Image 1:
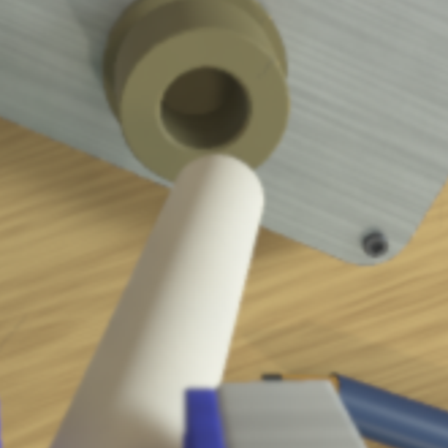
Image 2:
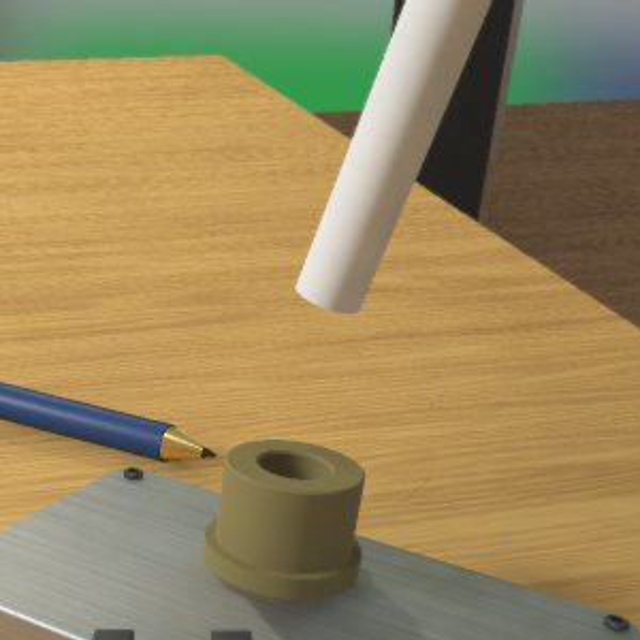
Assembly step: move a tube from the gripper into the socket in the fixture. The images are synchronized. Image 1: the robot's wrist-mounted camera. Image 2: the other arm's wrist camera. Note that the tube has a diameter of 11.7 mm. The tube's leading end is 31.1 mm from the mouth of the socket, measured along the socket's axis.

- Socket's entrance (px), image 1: (204, 110)
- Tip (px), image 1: (217, 198)
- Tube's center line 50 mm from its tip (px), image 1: (161, 358)
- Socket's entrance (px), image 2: (295, 464)
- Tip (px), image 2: (327, 298)
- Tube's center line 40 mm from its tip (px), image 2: (424, 59)
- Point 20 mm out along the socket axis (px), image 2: (310, 359)
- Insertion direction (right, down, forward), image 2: [-0.09, 0.91, 0.41]
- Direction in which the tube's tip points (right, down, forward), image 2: [-0.29, 0.80, 0.53]
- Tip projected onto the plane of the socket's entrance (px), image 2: (301, 465)
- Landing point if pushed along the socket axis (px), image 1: (195, 110)

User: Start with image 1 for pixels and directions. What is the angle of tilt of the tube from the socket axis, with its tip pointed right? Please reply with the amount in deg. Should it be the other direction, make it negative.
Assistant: 10

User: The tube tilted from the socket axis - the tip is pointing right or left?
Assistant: Right

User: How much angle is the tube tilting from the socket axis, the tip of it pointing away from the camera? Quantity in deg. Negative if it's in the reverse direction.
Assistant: 10

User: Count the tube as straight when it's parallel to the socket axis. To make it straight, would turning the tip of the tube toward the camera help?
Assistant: Yes

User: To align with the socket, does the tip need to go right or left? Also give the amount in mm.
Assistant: Right, 1.2 mm

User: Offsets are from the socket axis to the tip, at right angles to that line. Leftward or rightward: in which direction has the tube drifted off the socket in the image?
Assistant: Leftward

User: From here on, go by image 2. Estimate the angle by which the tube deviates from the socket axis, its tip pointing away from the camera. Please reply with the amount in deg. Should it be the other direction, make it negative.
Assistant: 7

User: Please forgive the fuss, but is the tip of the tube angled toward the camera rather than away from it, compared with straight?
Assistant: No
